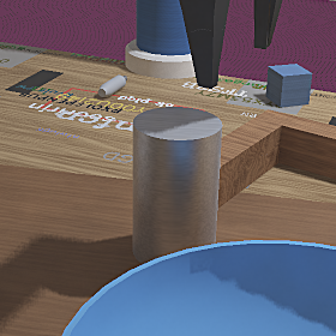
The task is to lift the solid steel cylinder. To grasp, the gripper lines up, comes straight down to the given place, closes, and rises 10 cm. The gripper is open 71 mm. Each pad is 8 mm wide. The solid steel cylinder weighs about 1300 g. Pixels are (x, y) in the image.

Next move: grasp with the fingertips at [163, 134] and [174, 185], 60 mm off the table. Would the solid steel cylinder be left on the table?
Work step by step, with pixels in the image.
Way in: clear.
The fingers overlap it by 24 mm from their tips.
Width at the pads: 49 mm
Once gripped, the pads press on it about 5° from head-on.
Weight: about 1300 g
Center of mass: [175, 188], 4 mm horizontally from the middle of where it's gripped
The pads can hold that.
Answer: No
